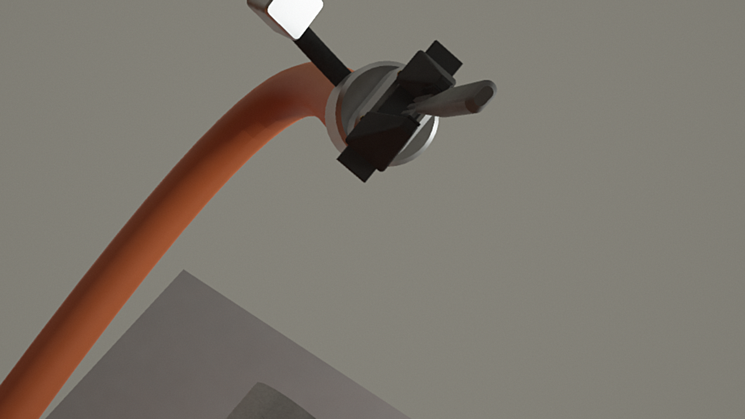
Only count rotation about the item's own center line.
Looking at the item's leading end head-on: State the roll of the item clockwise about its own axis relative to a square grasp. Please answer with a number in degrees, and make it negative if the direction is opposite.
4
